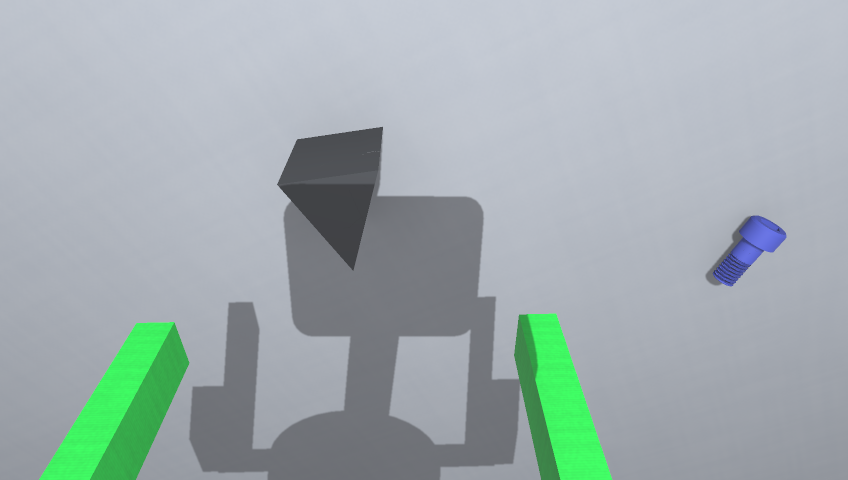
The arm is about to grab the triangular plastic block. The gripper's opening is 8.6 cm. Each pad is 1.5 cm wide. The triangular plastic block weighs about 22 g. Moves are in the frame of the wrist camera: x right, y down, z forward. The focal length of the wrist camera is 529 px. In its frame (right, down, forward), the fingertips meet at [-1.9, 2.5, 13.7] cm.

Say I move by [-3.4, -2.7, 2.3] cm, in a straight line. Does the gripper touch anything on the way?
No.
